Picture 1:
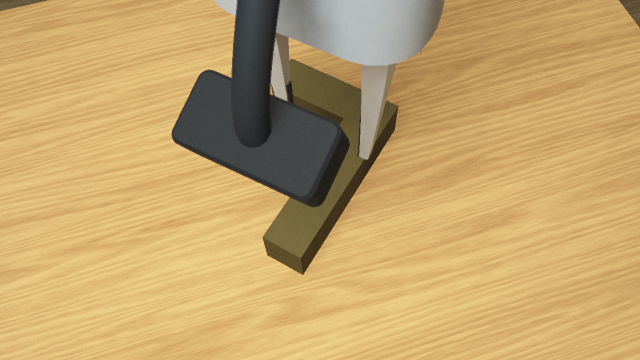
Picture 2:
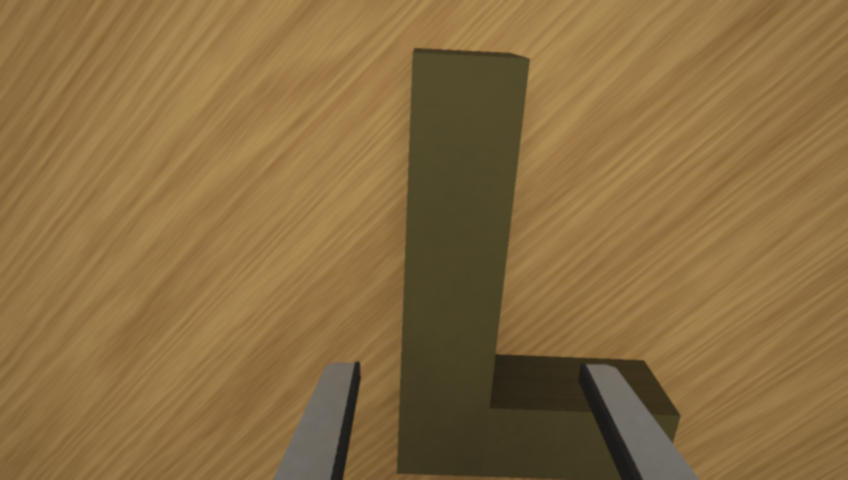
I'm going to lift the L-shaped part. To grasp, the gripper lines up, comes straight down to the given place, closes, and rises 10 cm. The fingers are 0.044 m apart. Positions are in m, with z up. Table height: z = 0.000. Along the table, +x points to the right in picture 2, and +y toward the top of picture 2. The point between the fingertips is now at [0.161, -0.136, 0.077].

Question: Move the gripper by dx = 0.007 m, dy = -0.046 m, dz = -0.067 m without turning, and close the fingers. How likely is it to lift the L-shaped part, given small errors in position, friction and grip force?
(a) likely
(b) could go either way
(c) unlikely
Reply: c
